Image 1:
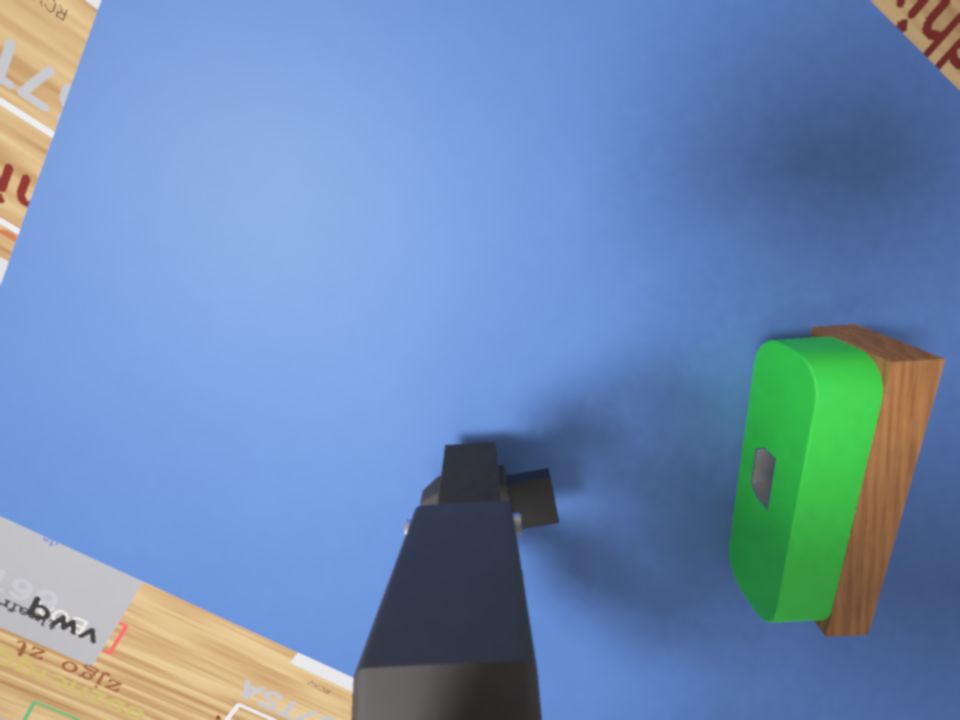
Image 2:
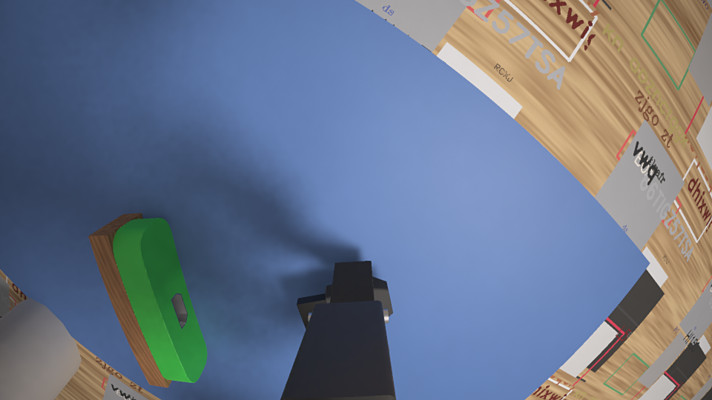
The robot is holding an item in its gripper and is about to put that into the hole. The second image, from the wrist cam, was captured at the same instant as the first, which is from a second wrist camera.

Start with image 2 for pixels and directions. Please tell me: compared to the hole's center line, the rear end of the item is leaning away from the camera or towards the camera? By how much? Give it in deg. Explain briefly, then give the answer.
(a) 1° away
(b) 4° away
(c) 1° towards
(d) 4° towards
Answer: If it were straight, the item would be seen about 79° from end-on
It's seen about 75° from end-on
Its rear end leans 79 - 75 = 4° towards the camera, so its leading end points away from the camera
Final answer: d
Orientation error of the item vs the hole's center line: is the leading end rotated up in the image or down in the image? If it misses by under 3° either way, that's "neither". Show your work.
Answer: Leading end at (302, 313)
30 mm back along its center line: (363, 302)
If it were straight, that would be at (364, 310)
The difference has a component of 8.3 px up in the image
At about 2.07 px/mm, that's 8.3 / 2.07 = 4.0 mm
Its rear end leans asin(4.0 / 30) = 8° that way, so its leading end points down in the image
Final answer: Down
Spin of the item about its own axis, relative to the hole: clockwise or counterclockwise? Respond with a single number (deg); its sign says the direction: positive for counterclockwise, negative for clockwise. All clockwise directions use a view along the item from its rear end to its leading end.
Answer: +2
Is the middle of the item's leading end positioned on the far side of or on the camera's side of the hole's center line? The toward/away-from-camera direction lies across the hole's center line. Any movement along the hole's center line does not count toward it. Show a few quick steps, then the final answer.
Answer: Image 2: leading end at (302, 313), hole at (180, 309)
Image 1: leading end at (553, 492), hole at (762, 475)
Let g be the gap along the axis, d the offset away from image 2's camera, and s the offset downward in image 2
s ≈ 1.4 mm
In image 2 it looks 58.3 mm out along the axis: 0.86 g + 0.51 d = 58.3
In image 1 it looks 1.5 mm across the axis (down is positive): -0.94 d - 0.33 s = 1.5
Solving: g = 69.0 mm, d = -2.1 mm
Final answer: Camera's side
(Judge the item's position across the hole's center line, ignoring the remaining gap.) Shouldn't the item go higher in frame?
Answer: Yes
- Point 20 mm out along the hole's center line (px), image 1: (700, 478)
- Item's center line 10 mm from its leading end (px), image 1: (523, 497)
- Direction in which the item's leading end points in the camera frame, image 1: [0.98, -0.20, -0.09]
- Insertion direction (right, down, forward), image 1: [1.00, -0.07, -0.02]
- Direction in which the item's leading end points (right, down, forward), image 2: [-0.98, 0.21, 0.04]
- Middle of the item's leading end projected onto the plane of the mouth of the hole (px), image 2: (178, 311)
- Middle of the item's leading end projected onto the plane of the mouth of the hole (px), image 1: (766, 479)
